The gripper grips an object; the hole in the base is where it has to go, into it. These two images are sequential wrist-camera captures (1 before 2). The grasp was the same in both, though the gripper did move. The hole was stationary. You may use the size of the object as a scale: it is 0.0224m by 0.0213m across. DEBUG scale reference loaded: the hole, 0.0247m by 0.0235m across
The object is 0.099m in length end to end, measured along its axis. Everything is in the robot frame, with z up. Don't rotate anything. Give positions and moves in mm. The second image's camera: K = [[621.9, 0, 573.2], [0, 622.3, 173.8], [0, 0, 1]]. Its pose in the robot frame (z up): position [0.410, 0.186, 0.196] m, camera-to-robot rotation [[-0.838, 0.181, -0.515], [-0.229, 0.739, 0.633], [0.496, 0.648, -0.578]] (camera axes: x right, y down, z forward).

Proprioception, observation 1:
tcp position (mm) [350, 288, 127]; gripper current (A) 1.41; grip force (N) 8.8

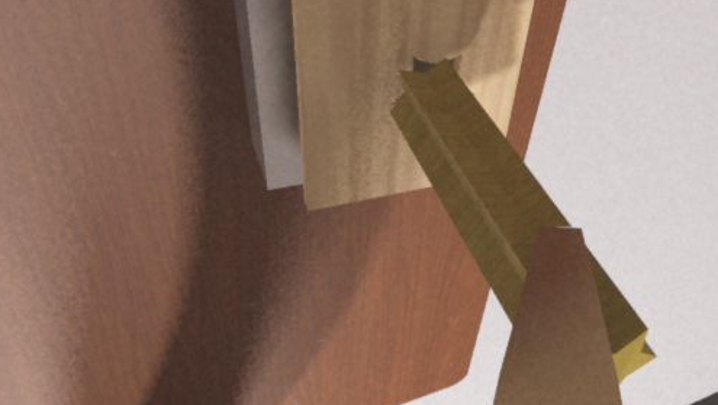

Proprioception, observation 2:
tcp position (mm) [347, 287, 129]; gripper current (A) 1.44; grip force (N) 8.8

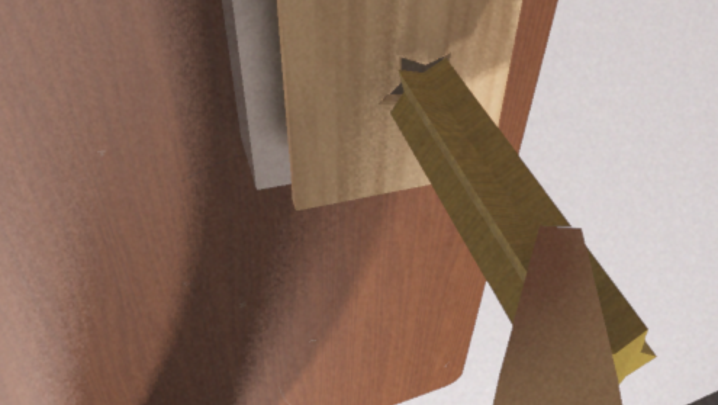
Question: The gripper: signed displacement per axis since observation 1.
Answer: [-3, -1, 2]
